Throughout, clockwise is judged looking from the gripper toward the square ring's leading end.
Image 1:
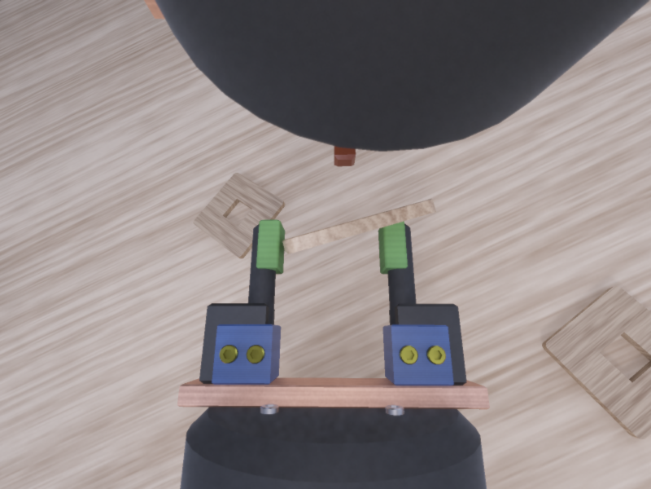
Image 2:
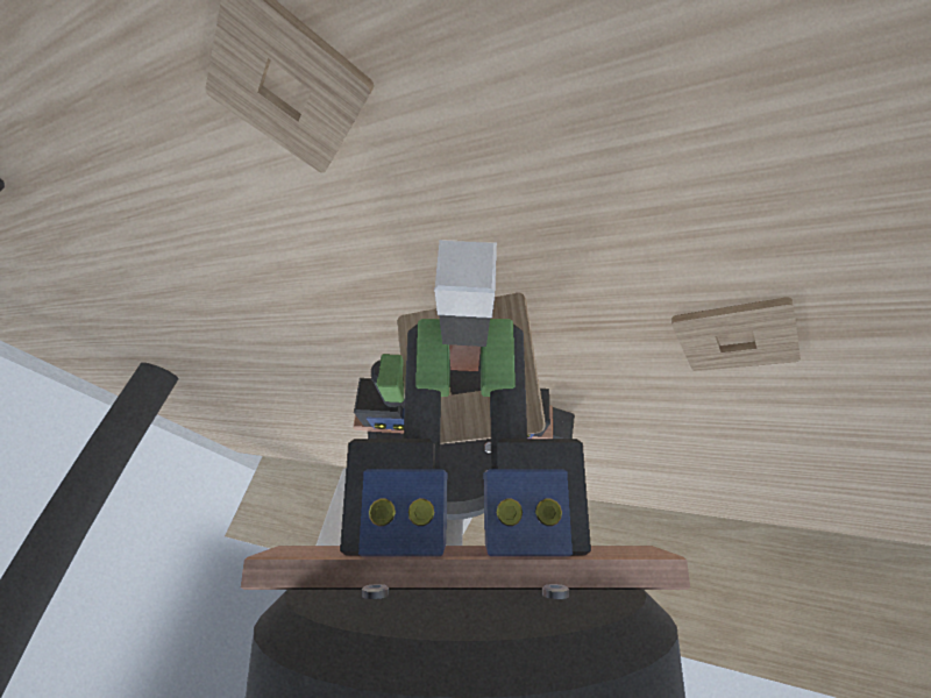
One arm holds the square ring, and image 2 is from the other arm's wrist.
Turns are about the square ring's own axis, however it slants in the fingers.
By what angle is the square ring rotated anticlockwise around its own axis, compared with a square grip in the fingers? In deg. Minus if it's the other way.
-11

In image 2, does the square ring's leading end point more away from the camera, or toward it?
toward
